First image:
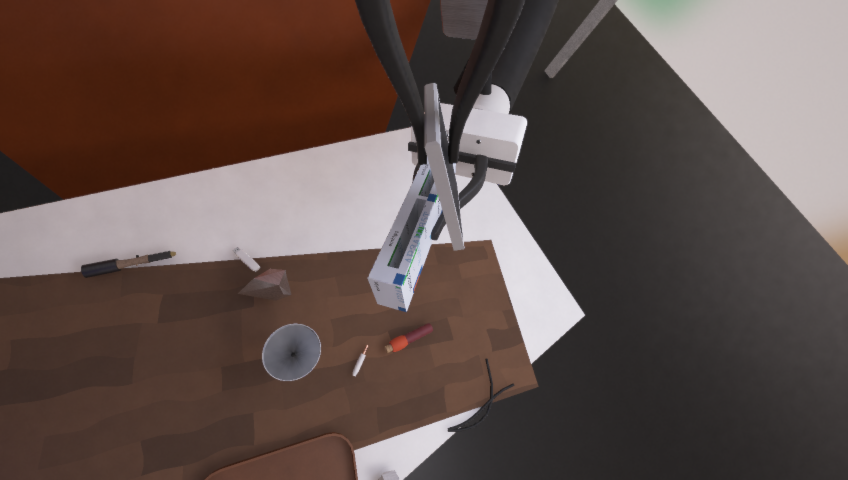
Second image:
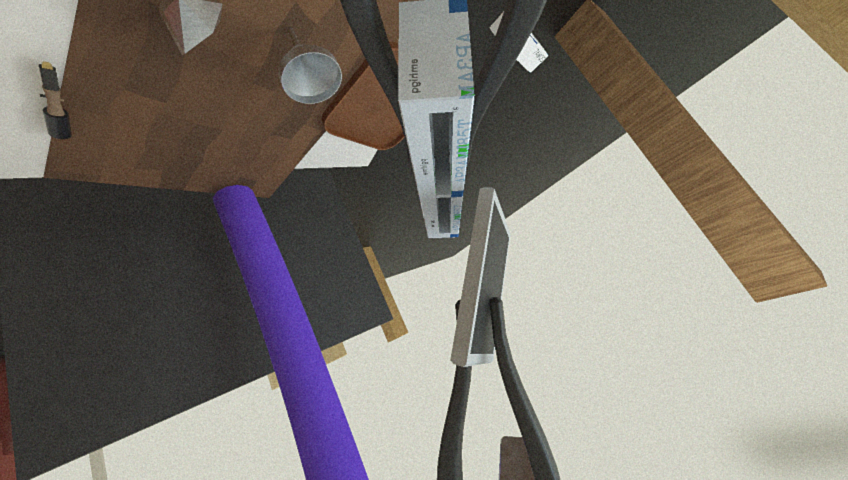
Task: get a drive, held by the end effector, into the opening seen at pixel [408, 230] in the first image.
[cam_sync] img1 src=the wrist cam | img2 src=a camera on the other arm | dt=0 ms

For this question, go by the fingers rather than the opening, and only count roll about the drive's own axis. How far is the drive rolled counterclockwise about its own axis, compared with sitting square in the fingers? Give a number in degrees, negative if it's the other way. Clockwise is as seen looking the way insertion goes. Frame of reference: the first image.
0
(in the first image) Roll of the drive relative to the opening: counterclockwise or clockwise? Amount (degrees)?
Counterclockwise, 18°
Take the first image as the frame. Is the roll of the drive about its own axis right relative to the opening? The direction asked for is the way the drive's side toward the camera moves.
Yes
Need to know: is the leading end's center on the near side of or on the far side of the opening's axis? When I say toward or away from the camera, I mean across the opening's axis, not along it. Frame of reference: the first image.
Far side
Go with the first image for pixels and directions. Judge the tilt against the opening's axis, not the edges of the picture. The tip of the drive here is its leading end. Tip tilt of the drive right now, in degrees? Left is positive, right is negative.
-12°
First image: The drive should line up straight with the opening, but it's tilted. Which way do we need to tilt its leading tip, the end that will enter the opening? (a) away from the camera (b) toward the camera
a
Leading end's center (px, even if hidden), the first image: (456, 216)
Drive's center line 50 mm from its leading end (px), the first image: (441, 155)
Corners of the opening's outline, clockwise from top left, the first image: (416, 198), (426, 200), (398, 268), (386, 265)
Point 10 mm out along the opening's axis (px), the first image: (407, 221)
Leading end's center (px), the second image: (497, 212)
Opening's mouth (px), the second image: (444, 218)
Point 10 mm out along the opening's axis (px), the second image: (444, 234)
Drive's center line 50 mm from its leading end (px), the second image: (483, 305)
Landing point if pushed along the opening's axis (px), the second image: (497, 204)
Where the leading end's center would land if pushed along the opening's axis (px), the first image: (455, 220)
